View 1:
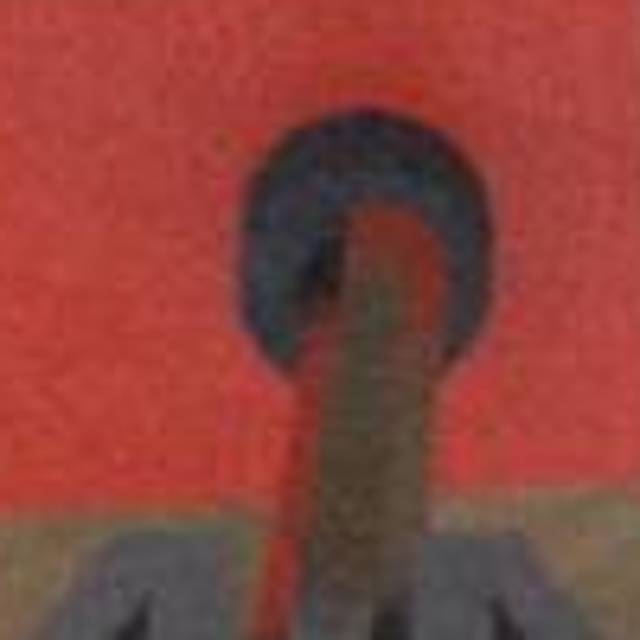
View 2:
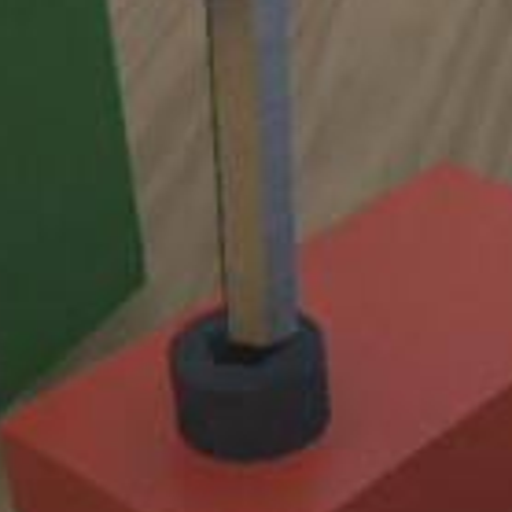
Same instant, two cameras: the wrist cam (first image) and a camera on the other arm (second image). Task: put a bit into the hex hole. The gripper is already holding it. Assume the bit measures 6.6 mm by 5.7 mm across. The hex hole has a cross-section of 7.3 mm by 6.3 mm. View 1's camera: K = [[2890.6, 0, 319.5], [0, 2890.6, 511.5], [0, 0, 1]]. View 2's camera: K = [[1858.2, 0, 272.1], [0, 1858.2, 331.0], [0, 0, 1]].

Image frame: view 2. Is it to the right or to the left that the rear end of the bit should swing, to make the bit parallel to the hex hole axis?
left
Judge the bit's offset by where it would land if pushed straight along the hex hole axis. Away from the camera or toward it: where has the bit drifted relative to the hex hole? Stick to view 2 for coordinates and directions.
Toward it
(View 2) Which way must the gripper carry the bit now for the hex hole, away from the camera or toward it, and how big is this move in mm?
Away from the camera, 4.1 mm.
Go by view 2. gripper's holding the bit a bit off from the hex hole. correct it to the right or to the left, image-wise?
to the left
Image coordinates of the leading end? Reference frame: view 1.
(385, 257)
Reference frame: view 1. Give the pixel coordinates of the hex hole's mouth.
(362, 291)
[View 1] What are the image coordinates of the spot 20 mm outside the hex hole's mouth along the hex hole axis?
(351, 493)
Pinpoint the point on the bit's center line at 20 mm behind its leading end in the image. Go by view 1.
(360, 451)
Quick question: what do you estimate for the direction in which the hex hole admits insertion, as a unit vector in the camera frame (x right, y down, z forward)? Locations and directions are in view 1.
[0.04, -0.54, 0.84]
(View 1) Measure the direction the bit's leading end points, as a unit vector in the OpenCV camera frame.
[0.08, -0.51, 0.86]
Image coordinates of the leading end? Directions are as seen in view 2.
(260, 328)
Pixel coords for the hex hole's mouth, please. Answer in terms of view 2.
(245, 342)
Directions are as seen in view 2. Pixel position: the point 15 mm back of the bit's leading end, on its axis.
(253, 171)
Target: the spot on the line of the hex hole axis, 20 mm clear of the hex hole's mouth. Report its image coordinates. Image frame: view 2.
(223, 137)
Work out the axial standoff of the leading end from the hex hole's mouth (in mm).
3.9
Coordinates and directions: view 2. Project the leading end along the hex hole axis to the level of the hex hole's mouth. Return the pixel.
(264, 366)
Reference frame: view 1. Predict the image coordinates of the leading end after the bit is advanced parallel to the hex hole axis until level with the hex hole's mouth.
(387, 222)
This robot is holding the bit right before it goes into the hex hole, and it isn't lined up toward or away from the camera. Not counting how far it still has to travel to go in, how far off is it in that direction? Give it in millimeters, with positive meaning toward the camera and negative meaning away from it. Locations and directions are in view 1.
+4.1 mm
